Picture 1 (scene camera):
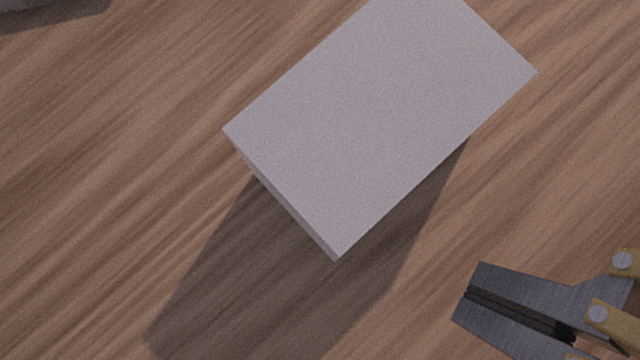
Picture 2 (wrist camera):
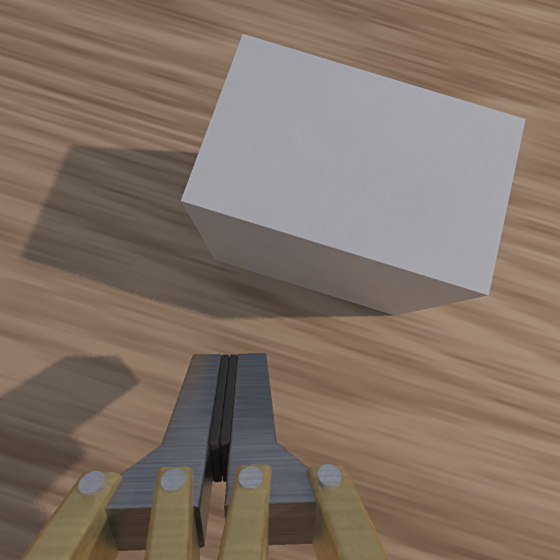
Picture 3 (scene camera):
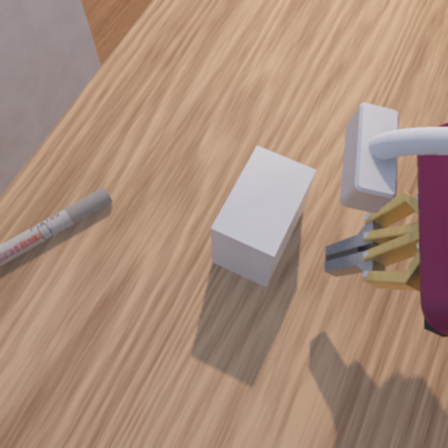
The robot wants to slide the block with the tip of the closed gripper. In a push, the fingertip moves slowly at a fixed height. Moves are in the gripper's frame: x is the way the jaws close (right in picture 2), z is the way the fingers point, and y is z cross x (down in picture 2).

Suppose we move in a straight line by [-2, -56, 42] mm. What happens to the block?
It slides, and turns clockwise by about 35° (seen from above).
